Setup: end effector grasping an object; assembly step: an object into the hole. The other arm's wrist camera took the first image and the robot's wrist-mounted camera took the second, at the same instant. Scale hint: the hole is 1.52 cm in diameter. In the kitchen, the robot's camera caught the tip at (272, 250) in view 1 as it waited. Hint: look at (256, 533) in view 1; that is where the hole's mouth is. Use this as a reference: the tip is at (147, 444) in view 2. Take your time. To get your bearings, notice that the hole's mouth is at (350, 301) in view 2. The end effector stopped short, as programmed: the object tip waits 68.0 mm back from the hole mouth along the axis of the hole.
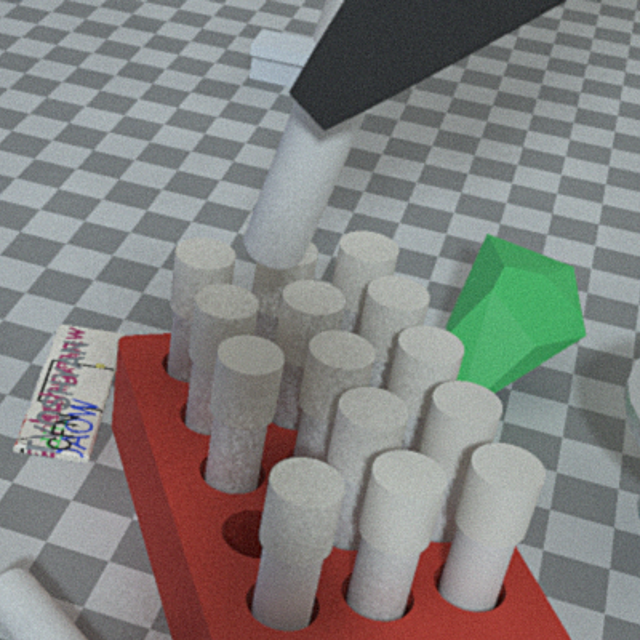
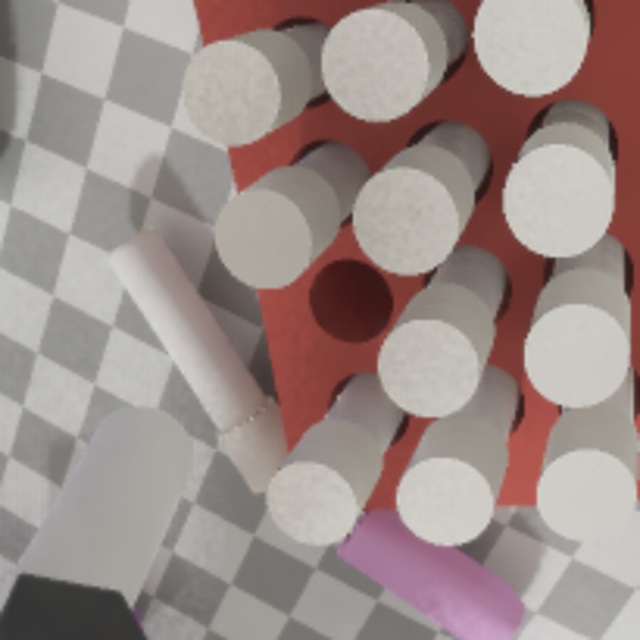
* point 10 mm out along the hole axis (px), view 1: (262, 499)
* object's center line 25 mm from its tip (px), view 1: (316, 142)
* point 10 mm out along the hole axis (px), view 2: (334, 322)
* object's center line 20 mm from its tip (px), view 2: (89, 558)
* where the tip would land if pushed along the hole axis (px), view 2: (321, 267)
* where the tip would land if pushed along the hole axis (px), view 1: (230, 514)
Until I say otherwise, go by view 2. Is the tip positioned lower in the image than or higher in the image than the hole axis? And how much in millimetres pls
higher, 5.0 mm
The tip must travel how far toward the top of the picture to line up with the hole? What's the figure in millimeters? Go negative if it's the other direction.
-5.0
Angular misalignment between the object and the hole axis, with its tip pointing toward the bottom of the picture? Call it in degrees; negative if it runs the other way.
-7
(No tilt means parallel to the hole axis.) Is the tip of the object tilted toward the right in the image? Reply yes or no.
no
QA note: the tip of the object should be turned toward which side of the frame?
Right
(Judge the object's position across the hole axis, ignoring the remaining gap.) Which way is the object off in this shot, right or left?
It's off to the left.
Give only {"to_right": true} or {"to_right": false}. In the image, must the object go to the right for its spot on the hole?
{"to_right": true}
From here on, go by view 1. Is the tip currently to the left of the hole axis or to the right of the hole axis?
left
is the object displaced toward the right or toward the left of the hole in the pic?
toward the left
